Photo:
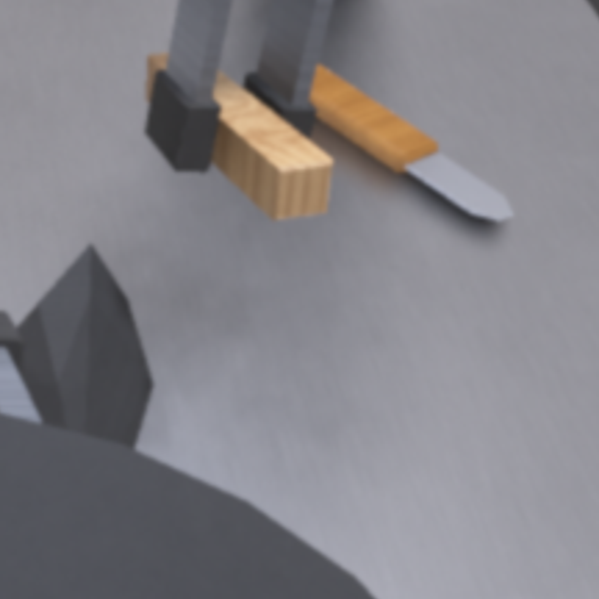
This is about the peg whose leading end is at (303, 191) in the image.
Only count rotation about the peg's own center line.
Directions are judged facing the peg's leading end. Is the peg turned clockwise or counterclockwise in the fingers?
Counterclockwise

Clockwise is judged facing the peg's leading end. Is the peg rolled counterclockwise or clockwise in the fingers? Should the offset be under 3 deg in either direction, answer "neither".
Counterclockwise
